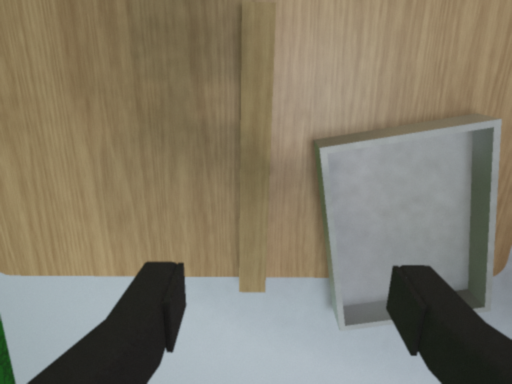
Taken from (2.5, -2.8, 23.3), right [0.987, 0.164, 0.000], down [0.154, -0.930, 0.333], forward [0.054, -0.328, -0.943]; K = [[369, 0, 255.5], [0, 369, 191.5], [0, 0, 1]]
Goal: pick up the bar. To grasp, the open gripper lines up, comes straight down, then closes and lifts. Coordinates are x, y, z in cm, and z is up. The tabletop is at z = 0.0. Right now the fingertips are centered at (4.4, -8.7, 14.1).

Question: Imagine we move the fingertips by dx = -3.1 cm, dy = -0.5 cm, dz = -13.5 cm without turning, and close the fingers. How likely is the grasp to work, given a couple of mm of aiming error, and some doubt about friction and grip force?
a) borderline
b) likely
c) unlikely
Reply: a

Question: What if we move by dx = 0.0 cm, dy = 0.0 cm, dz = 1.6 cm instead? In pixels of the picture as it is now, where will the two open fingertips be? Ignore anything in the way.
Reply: (173, 320) and (410, 324)
